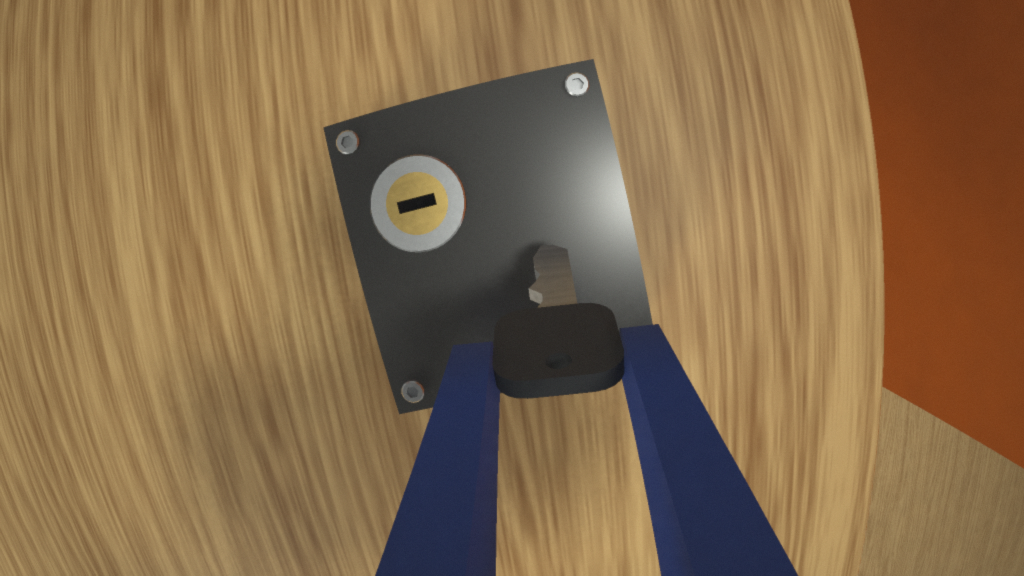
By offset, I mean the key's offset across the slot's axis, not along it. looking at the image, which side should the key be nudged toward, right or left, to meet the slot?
left
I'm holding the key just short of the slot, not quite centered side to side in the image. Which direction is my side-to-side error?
Rightward.
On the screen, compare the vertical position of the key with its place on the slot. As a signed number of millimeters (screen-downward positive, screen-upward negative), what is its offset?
+10.3 mm
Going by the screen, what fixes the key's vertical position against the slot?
Bring it higher
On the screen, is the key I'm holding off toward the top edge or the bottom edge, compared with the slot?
bottom
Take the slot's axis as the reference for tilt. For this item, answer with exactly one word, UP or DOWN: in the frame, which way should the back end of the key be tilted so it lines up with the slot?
UP
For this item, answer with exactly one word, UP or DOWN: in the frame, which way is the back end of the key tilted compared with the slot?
DOWN
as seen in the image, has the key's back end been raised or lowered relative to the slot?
it's been lowered.
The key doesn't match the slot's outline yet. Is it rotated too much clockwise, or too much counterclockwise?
It's rotated too much clockwise.
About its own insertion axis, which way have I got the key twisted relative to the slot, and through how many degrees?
Clockwise, through 6 degrees.
